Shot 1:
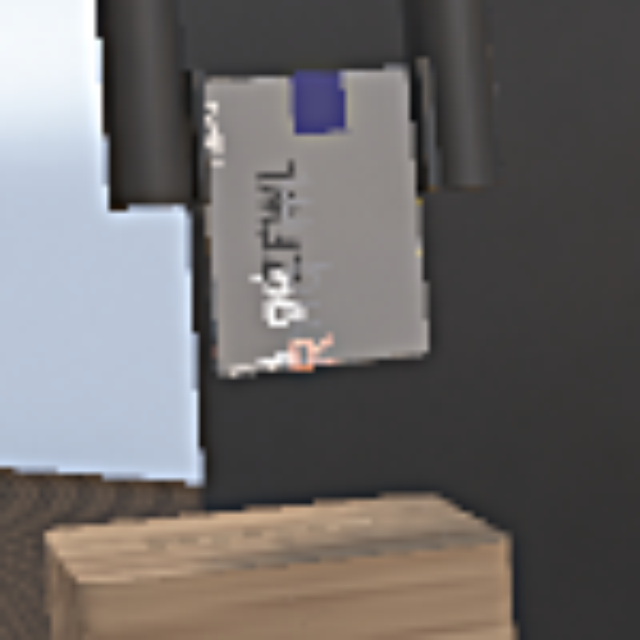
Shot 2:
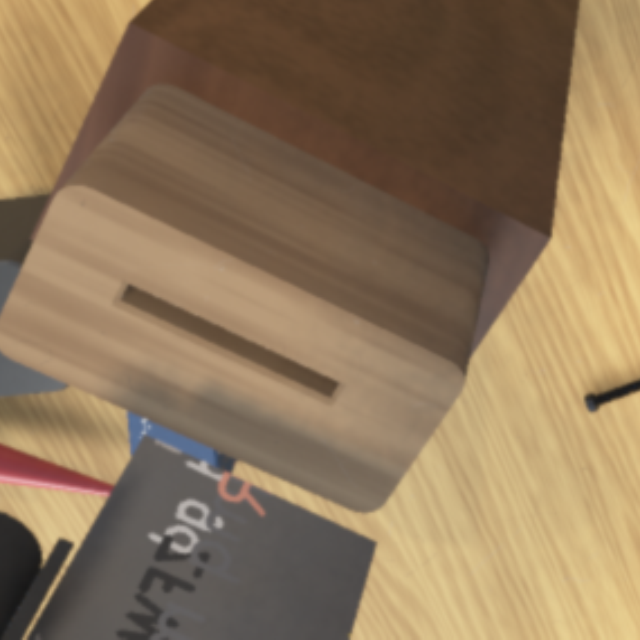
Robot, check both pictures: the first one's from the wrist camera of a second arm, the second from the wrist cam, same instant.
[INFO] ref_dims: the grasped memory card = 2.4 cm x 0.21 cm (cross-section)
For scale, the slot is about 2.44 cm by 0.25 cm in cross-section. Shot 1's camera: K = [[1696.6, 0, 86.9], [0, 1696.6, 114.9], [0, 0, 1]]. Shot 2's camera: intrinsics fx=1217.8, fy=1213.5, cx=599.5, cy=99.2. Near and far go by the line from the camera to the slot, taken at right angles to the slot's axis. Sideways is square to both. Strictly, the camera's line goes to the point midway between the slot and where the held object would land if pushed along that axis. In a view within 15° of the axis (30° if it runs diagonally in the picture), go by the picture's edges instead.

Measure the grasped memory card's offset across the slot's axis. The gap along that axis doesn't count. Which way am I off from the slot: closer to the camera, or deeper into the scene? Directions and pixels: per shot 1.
Deeper into the scene.

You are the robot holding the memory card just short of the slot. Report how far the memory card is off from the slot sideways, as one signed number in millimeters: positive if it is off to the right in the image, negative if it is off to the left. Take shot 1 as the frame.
+8 mm

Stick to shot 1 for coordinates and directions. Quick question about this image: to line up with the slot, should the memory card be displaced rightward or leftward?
It should be displaced leftward.

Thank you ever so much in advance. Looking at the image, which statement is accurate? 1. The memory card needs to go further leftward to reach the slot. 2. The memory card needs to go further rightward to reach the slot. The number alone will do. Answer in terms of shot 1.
1
